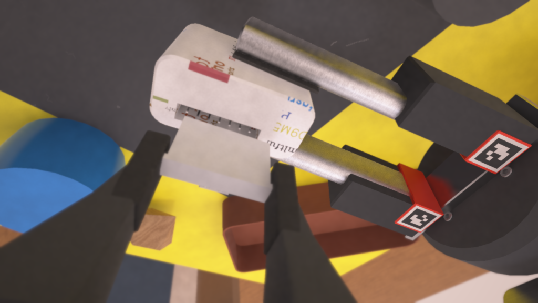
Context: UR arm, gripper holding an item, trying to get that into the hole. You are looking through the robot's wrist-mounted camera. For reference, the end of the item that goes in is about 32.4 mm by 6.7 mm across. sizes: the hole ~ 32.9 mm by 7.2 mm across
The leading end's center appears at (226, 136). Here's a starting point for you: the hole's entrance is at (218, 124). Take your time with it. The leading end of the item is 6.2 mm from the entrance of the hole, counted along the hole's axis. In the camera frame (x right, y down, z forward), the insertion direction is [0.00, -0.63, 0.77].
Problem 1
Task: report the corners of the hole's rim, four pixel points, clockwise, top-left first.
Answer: (177, 102), (261, 130), (255, 143), (174, 118)

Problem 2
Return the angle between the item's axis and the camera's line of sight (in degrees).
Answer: 37°

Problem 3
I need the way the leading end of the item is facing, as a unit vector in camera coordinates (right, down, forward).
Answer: [0.00, -0.63, 0.77]

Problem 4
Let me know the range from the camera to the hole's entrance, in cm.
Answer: 10.8 cm

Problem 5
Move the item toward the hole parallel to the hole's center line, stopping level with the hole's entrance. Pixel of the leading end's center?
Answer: (228, 127)

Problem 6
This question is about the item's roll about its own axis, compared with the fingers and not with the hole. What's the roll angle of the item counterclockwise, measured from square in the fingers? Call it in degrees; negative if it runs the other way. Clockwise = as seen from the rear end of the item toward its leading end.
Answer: -4
